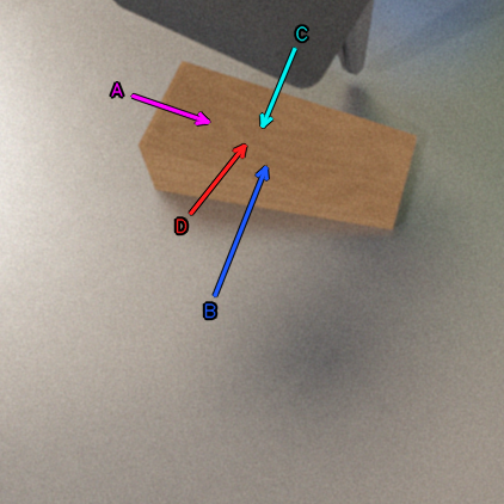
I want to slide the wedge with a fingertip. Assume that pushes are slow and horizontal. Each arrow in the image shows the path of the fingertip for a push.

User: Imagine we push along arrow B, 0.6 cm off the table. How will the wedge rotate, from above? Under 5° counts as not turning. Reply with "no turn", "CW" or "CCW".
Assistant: CCW
